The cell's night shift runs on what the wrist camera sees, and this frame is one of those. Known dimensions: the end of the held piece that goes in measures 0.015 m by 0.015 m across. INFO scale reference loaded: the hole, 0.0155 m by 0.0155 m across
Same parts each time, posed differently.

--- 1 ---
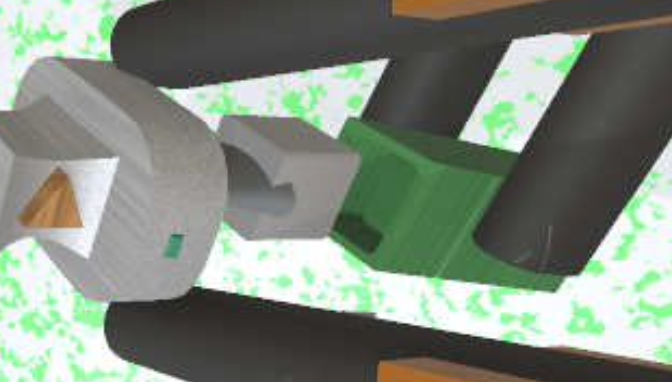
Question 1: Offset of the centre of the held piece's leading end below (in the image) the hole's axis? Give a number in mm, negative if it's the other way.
-0.8
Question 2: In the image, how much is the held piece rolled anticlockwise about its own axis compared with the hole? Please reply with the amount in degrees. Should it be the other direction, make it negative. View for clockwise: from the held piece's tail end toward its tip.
-1
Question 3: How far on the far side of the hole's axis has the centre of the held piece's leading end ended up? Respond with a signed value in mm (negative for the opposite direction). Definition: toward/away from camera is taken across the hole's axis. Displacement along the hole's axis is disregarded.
2.4
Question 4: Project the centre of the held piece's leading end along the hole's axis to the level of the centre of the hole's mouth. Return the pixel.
(350, 184)

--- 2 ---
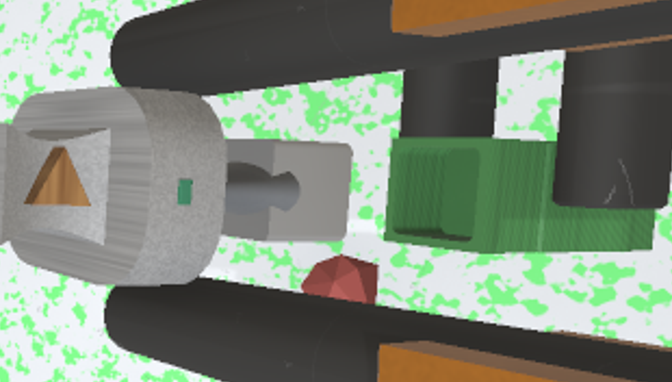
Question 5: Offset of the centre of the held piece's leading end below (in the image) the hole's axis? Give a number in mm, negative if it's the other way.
0.0
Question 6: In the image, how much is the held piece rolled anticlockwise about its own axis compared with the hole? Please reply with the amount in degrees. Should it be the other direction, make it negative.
0
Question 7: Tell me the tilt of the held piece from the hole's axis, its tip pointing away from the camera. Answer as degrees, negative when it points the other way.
0
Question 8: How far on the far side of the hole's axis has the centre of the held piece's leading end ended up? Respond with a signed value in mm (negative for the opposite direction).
0.0
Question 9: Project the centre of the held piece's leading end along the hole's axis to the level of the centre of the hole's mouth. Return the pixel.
(434, 192)

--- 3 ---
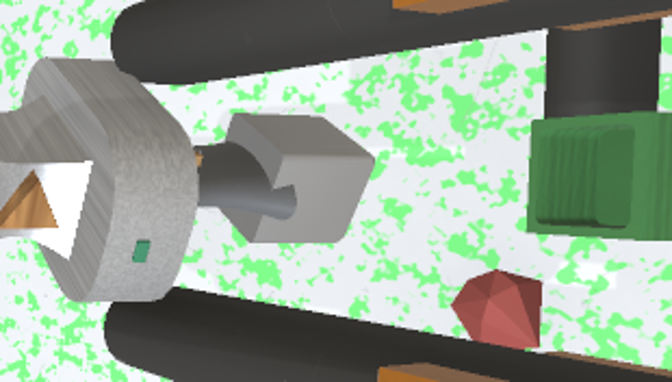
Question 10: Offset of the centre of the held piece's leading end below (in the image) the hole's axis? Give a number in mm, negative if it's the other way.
1.0
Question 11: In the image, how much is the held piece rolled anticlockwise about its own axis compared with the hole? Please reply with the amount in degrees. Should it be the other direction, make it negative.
-29
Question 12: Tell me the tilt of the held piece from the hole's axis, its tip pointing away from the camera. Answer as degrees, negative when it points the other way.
0
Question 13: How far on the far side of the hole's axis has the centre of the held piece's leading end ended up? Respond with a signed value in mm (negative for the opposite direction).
8.3
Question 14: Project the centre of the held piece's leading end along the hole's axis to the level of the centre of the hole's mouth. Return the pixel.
(533, 181)

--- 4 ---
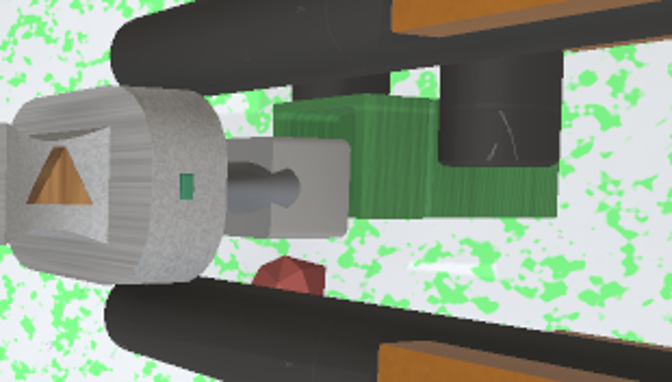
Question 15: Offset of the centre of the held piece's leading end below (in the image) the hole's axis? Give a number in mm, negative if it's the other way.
4.9
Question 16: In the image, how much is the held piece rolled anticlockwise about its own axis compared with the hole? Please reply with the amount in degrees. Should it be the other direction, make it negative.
0
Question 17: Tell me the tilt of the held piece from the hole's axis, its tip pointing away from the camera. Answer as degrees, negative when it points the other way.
0
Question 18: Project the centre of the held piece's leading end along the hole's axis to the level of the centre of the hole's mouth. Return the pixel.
(313, 188)

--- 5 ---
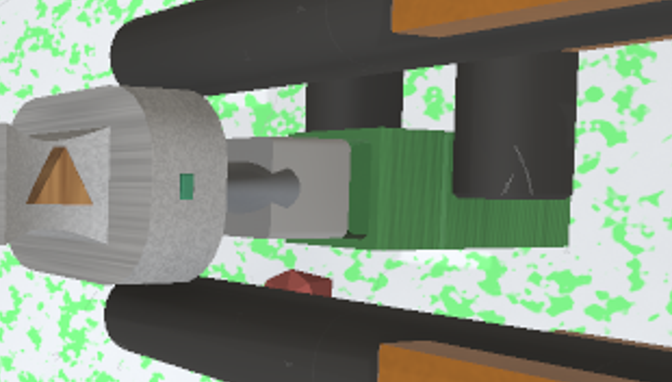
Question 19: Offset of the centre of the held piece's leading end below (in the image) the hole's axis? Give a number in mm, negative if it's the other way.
0.0
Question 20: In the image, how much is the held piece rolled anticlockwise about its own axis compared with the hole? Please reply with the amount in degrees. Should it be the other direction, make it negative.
0
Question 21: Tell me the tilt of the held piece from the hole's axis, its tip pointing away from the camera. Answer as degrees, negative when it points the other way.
0
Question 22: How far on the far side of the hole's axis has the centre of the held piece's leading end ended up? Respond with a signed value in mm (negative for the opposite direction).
0.0
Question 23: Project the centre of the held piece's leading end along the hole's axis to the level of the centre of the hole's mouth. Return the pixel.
(329, 188)

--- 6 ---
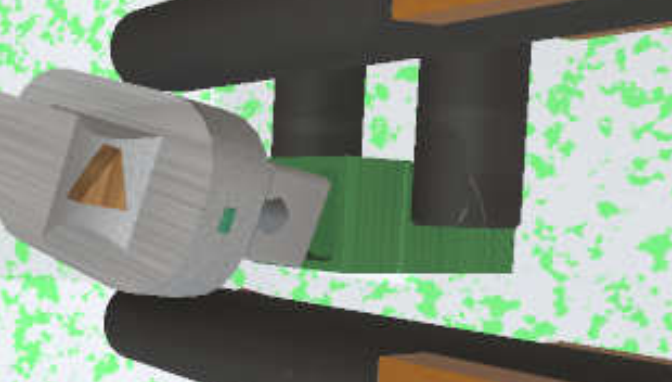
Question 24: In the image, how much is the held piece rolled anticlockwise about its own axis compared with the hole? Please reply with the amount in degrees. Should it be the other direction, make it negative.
-14
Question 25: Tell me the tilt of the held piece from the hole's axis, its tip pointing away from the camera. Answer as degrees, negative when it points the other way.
10
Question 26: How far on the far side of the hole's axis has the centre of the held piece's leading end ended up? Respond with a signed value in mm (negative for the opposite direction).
0.1
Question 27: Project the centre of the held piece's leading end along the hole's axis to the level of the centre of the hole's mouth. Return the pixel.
(296, 212)

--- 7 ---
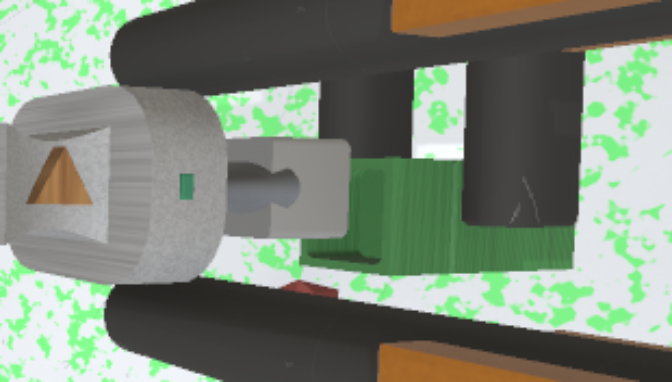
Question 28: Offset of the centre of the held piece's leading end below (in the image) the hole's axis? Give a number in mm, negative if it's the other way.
-4.3
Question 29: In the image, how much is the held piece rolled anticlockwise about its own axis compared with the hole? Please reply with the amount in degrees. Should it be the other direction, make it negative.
0
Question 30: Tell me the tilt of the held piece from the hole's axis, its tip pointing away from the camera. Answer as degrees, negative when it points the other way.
0
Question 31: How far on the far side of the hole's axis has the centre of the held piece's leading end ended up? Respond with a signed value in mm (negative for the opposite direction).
-3.1
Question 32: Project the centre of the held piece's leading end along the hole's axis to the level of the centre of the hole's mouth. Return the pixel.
(359, 189)

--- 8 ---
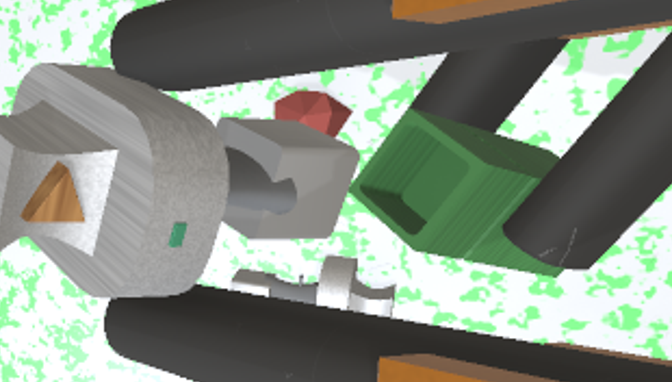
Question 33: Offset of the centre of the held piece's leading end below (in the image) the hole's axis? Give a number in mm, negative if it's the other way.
3.9
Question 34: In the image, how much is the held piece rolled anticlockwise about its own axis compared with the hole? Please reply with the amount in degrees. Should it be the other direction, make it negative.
13
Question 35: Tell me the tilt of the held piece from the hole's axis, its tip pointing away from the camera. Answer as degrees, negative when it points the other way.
-3
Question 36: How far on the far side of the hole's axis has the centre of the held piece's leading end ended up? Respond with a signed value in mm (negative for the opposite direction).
-4.9
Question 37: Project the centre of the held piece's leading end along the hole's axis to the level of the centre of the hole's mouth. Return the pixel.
(429, 205)
